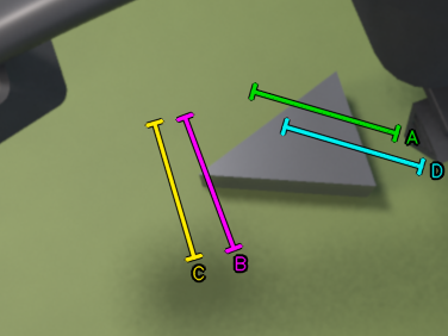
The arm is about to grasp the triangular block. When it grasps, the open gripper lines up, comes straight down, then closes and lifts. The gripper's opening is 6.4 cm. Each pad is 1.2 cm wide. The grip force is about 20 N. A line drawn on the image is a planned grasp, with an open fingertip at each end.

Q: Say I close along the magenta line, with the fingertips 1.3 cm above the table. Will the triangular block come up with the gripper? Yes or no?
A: Yes
